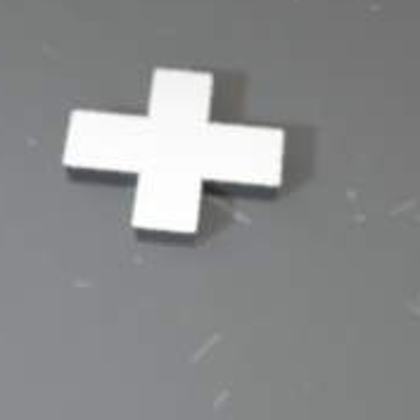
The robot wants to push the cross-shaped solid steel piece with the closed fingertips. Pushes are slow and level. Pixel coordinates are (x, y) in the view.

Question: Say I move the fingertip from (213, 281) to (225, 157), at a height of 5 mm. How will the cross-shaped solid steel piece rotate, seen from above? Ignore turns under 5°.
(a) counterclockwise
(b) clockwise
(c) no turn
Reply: a
